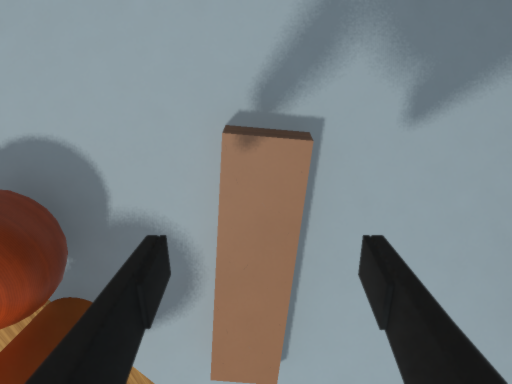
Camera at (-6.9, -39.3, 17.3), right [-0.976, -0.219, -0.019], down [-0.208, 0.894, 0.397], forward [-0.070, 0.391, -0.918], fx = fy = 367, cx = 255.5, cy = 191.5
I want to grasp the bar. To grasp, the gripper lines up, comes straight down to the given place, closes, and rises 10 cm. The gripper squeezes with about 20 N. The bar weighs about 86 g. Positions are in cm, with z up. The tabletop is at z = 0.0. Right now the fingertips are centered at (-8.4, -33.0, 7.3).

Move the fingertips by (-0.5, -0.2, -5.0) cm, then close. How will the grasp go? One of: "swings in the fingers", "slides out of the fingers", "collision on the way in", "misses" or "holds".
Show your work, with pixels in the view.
Open fingertips: (206, 191) and (343, 191)
Their height above the table: 2.3 cm
Way in: clear.
Between the pads: nothing. They close 0.8 cm short of it.
Answer: misses
